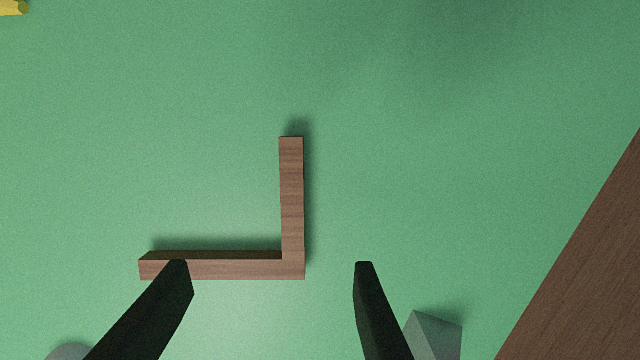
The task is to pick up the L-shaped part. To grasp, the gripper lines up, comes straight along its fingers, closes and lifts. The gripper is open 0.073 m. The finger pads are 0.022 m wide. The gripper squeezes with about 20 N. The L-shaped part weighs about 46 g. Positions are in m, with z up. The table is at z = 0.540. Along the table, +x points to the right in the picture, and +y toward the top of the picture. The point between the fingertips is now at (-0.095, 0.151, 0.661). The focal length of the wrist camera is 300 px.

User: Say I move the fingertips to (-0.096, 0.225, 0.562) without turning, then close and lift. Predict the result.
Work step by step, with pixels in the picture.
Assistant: Open fingertips: (238, 112) and (339, 114)
Their height above the table: 0.022 m
Way in: clear.
Between the pads: nothing. They close 0.006 m to the side of it.
Answer: The fingers miss it, and close on air.

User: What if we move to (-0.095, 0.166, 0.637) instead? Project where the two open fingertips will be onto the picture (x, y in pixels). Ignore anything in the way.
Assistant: (207, 228) and (349, 230)

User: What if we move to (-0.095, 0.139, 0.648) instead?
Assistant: (204, 287) and (350, 289)

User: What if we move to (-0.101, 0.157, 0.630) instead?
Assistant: (204, 239) and (337, 240)

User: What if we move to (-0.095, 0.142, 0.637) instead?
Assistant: (211, 270) and (348, 271)
